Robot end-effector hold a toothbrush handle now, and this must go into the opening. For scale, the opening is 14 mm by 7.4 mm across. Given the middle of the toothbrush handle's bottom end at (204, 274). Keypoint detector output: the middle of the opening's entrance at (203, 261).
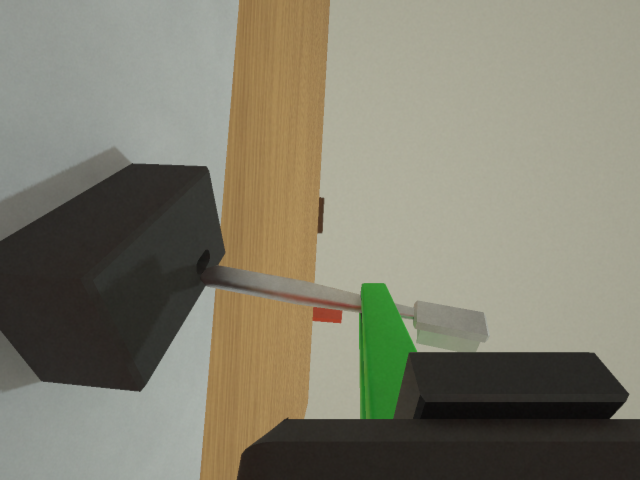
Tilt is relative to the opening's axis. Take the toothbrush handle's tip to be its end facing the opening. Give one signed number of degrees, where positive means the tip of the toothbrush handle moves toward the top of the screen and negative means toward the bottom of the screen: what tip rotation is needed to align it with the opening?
-5.9

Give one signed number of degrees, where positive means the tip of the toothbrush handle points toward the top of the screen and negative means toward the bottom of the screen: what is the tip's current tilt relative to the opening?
5.9

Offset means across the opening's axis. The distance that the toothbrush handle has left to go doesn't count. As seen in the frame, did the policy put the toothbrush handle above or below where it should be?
Below

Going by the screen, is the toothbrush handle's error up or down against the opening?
The error is down on the screen.

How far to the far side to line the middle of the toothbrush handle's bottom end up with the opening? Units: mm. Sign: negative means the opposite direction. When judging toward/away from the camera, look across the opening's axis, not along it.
-1.0

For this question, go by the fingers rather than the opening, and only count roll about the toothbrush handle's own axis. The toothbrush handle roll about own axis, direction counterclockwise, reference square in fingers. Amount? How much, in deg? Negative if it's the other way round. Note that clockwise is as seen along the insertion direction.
1.8

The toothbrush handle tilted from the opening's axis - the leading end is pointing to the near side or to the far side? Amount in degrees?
6.9 degrees to the far side

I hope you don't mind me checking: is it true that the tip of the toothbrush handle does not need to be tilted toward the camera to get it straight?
No

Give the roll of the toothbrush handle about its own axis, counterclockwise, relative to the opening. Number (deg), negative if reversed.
1.8
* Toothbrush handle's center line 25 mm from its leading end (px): (256, 284)
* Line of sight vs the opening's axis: 65.4 degrees
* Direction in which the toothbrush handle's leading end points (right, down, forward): [-0.97, -0.15, 0.22]

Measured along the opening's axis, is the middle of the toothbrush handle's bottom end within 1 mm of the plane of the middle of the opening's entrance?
Yes
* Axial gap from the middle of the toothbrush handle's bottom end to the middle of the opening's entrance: 0.7 mm
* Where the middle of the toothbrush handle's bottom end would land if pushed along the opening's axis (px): (203, 274)
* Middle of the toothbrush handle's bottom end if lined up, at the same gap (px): (204, 262)
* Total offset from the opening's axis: 5.4 mm
